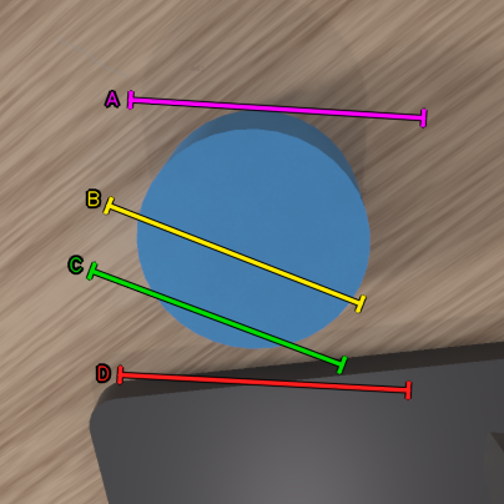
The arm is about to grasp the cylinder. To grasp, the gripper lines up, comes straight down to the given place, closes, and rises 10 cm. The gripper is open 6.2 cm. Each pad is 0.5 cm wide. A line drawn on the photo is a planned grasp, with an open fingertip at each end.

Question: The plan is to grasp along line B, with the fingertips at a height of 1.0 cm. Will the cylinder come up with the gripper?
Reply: Yes
